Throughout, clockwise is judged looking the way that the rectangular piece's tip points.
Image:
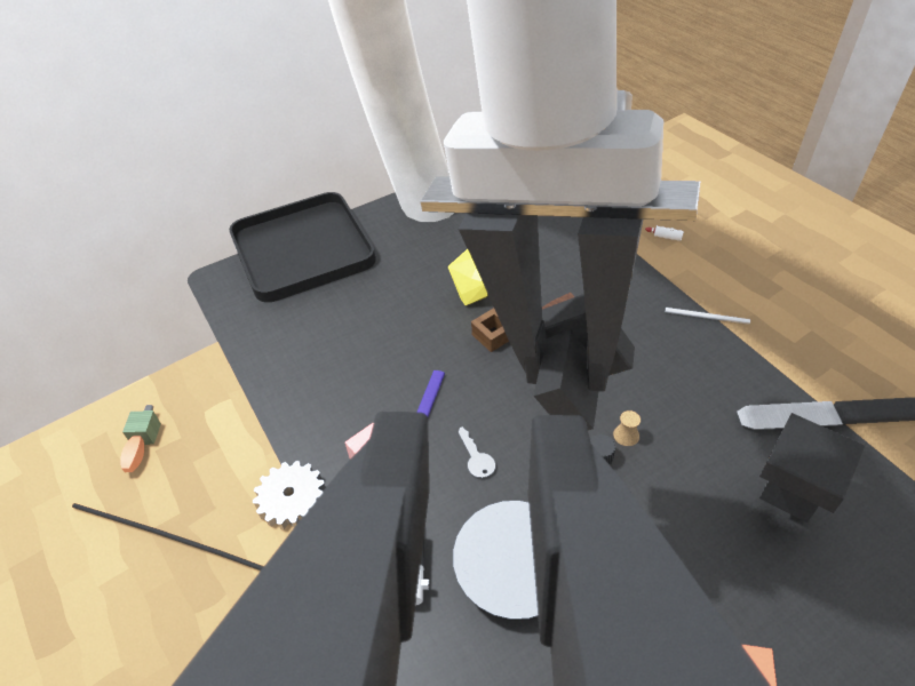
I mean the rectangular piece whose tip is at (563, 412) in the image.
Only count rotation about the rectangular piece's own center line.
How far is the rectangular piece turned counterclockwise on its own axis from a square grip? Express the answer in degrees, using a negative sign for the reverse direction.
-28

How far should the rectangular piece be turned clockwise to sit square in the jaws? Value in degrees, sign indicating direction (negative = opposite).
-28

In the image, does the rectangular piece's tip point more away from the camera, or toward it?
Toward
